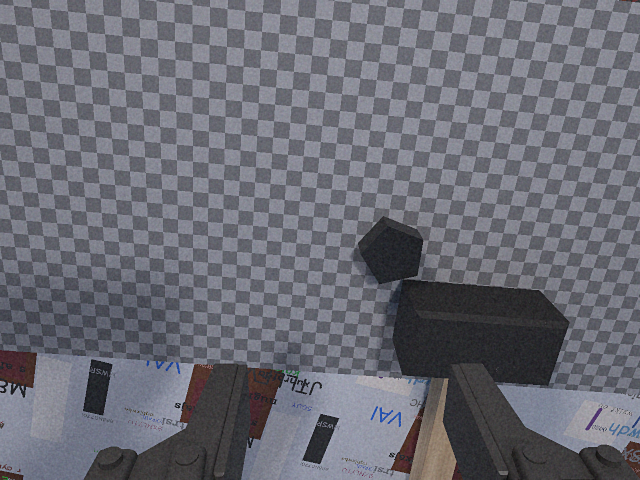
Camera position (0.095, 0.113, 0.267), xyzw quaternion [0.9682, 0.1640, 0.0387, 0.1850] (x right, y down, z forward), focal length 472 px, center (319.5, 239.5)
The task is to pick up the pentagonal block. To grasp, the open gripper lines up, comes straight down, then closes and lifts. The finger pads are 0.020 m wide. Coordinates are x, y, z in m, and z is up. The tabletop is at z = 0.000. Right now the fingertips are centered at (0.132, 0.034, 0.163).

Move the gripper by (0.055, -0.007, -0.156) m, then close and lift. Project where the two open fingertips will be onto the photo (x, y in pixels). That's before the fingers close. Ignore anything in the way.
(365, 251) and (455, 251)

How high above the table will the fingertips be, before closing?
0.007 m

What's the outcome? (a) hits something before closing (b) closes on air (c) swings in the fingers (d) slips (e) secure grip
a

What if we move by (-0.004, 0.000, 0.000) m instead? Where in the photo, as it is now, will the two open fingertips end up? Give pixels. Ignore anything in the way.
(236, 390) and (434, 389)

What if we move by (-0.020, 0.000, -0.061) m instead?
(219, 274) and (358, 274)
